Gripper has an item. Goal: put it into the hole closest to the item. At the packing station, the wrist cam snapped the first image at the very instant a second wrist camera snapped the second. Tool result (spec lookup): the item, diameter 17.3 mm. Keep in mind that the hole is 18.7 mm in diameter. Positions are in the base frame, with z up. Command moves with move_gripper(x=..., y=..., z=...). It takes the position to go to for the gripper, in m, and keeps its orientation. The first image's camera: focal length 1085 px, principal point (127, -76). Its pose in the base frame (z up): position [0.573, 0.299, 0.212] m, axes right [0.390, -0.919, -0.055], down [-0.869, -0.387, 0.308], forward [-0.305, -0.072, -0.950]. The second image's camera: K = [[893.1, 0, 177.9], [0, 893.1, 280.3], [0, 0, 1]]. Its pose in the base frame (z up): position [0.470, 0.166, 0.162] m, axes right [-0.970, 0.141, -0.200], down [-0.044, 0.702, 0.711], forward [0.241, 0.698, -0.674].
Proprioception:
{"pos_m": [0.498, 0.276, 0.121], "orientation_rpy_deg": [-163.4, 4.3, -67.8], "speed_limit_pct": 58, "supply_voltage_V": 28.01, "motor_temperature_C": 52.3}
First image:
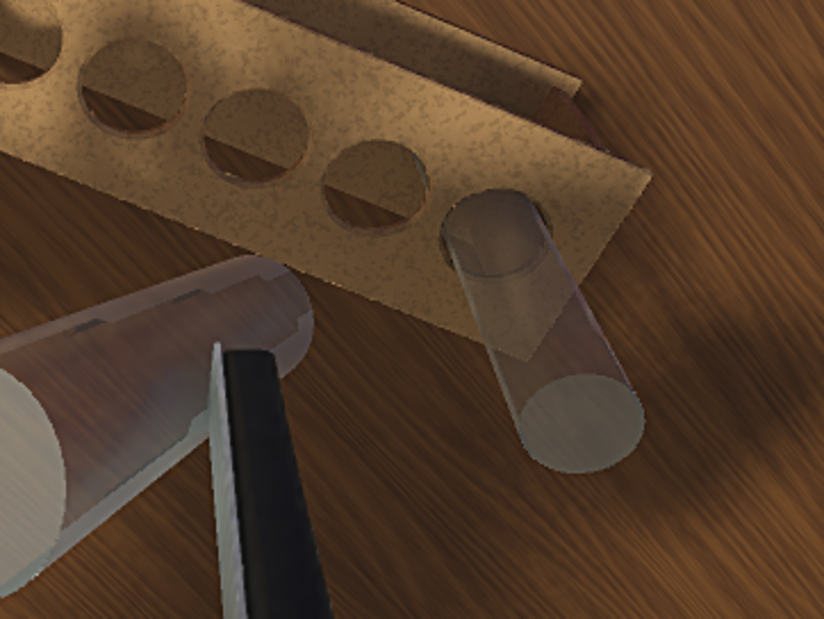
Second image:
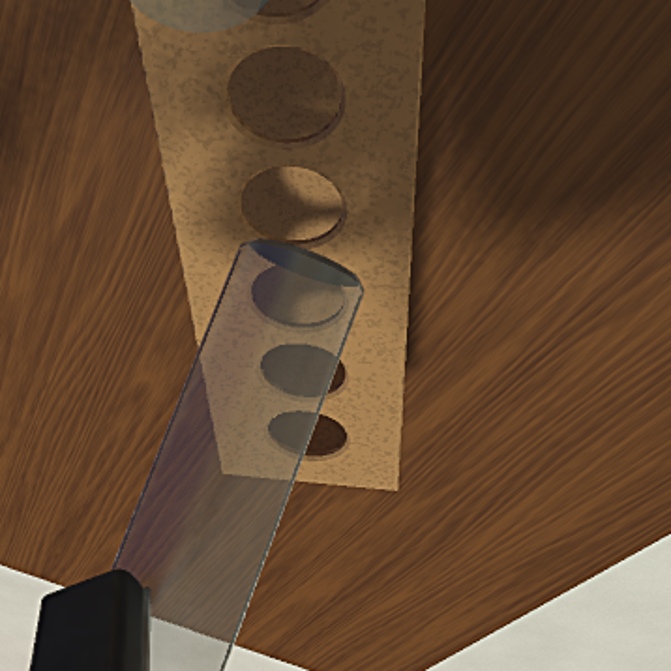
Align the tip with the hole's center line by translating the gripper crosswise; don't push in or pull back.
move_gripper(x=0.506, y=0.277, z=0.121)
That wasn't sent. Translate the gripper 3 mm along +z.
move_gripper(x=0.498, y=0.276, z=0.124)
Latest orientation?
[-163.4, 4.3, -67.8]
